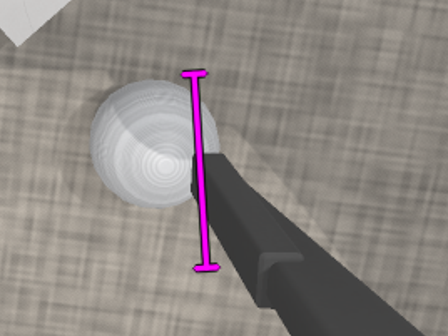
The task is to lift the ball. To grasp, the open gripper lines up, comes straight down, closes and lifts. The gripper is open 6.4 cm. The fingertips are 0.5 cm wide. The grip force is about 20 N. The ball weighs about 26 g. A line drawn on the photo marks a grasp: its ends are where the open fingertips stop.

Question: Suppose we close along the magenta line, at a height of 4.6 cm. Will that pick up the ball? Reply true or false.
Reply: false
